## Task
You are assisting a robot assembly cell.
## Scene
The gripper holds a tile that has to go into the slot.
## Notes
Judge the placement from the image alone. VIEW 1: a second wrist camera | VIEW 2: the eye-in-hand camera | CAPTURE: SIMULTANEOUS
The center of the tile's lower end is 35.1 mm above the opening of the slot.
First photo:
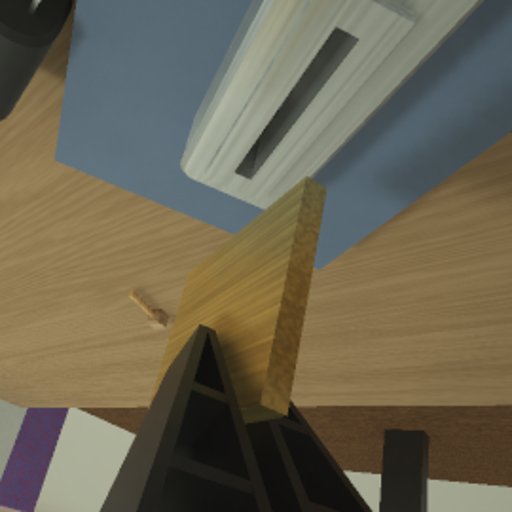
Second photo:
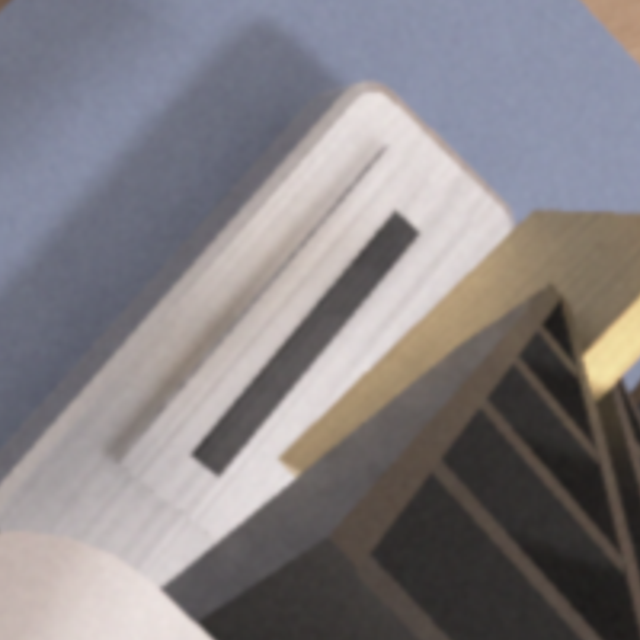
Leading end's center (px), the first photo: [245, 237]
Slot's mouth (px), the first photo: [285, 117]
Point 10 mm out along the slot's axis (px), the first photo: [279, 147]
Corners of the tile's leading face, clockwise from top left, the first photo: [189, 272], [306, 175], [327, 187], [204, 279]
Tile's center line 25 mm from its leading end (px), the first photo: [221, 333]
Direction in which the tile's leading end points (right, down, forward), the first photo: [0.28, -0.87, 0.40]
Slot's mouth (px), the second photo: [309, 340]
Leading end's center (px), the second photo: [420, 342]
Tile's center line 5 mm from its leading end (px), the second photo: [435, 346]
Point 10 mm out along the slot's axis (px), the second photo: [329, 345]
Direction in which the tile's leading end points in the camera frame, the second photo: [-0.48, -0.06, 0.87]
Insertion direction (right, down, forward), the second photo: [-0.46, -0.04, 0.88]
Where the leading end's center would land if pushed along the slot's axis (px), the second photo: [337, 325]
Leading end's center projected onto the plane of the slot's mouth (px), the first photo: [269, 127]
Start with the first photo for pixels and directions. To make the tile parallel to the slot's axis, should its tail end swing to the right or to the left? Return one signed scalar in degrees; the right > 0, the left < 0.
1
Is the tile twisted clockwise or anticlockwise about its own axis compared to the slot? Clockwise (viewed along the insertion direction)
Clockwise
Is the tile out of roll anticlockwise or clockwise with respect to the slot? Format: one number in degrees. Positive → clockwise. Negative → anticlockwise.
7
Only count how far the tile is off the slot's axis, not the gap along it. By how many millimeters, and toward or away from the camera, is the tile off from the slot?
4 mm away from the camera.
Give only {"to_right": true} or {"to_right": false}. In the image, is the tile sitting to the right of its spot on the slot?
{"to_right": false}
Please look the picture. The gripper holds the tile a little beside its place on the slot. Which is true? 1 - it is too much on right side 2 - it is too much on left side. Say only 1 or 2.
2
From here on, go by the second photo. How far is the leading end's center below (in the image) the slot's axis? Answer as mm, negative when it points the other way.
-3
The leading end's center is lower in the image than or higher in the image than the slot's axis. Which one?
Higher
